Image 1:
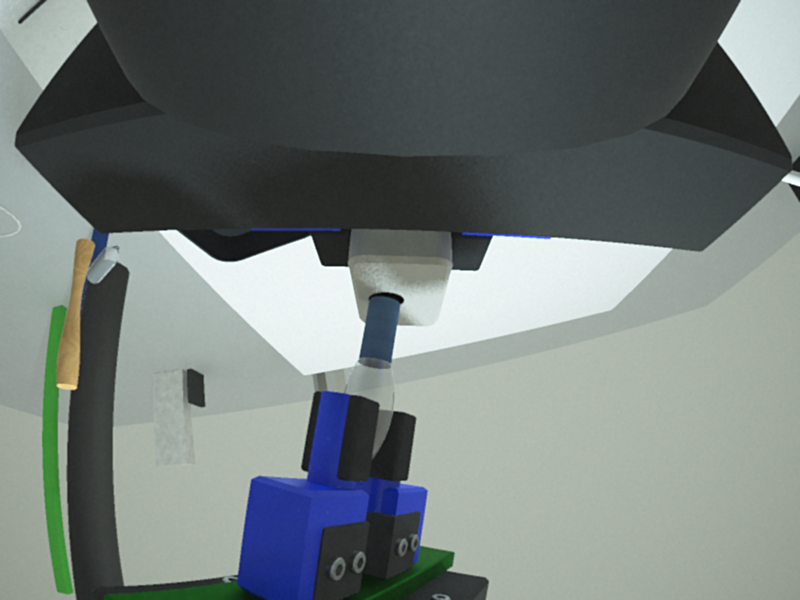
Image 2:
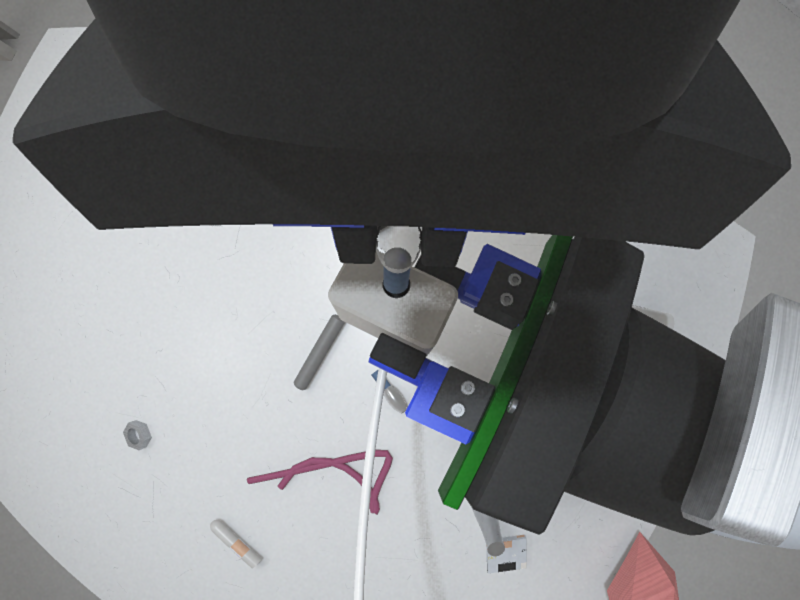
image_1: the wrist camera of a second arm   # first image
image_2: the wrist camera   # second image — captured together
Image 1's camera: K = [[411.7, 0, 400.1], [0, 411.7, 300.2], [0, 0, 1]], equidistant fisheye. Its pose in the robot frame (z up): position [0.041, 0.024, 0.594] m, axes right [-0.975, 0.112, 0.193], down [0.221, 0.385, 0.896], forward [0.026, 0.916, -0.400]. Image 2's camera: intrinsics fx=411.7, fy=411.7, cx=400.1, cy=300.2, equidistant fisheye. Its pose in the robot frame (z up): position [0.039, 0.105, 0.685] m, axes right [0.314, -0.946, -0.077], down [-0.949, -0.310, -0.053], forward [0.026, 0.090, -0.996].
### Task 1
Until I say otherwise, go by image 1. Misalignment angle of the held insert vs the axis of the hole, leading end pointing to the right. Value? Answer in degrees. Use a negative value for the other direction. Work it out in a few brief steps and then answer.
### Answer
Leading end at (385, 302)
20 mm back along its center line: (372, 378)
If it were straight, that would be at (381, 378)
The difference has a component of 9.8 px to the left
At about 4.15 px/mm, that's 9.8 / 4.15 = 2.4 mm
Its back end leans asin(2.4 / 20) = 7° that way, so its leading end points to the right
Answer: 7

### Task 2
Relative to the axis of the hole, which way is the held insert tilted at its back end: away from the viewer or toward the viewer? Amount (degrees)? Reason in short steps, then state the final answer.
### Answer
Leading end at (385, 302)
20 mm back along its center line: (372, 378)
If it were straight, that would be at (381, 378)
The difference has a component of 0.9 px away from the viewer
At about 0.96 px/mm, that's 0.9 / 0.96 = 0.9 mm
Its back end leans asin(0.9 / 20) = 3° that way, so its leading end points toward the viewer
Answer: away, 3°
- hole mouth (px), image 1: (386, 299)
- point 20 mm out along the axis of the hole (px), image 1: (383, 375)
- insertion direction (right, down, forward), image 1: [0.03, -0.91, 0.41]
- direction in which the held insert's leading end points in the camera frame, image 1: [0.15, -0.92, 0.37]
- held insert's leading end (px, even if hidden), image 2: (395, 282)
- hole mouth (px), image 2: (396, 284)
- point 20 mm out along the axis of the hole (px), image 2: (397, 264)
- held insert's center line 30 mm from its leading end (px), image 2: (399, 236)
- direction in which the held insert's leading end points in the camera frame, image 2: [-0.04, 0.37, 0.93]
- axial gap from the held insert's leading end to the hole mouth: 0.6 mm
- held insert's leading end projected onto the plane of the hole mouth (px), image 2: (395, 283)
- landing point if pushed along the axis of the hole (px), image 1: (385, 300)
